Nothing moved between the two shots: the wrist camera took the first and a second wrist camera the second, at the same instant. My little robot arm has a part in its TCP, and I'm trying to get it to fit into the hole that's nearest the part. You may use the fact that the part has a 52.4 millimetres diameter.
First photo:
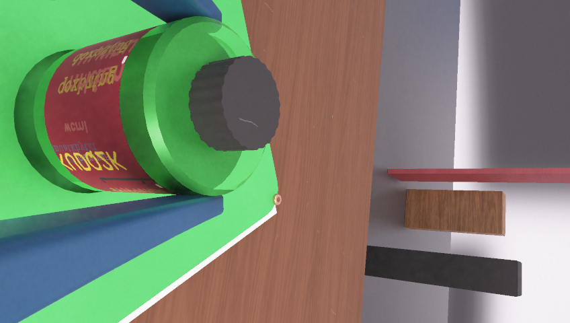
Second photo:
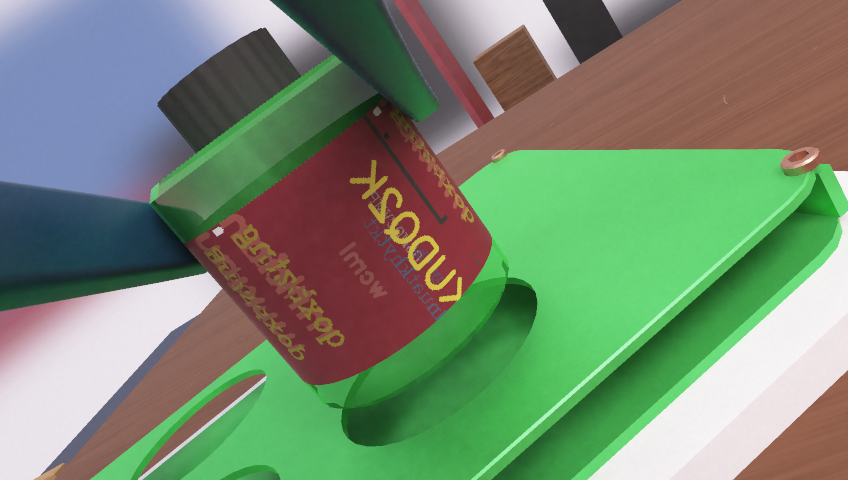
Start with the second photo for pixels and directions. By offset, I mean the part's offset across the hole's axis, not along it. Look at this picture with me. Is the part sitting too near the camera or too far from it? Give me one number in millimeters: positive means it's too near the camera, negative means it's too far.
-0.7 mm

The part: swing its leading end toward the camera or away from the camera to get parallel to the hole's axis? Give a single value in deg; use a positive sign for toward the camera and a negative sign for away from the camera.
0
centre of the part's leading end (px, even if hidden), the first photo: (104, 120)
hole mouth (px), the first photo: (90, 122)
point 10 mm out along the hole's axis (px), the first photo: (106, 120)
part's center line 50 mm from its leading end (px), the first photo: (201, 109)
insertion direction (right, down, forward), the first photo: [-0.83, 0.01, 0.56]
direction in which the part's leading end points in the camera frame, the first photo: [-0.83, 0.01, 0.56]
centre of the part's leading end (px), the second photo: (415, 327)
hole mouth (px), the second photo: (435, 353)
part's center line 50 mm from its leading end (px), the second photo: (276, 149)
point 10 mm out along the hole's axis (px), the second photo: (410, 321)
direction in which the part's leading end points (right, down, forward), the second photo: [0.57, 0.77, 0.27]
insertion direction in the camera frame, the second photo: [0.57, 0.77, 0.27]
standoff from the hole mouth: 7.8 mm
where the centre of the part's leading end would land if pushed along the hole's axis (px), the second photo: (434, 352)
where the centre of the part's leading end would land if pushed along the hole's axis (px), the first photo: (92, 121)

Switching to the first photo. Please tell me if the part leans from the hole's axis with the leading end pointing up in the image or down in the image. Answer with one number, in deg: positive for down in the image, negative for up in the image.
0
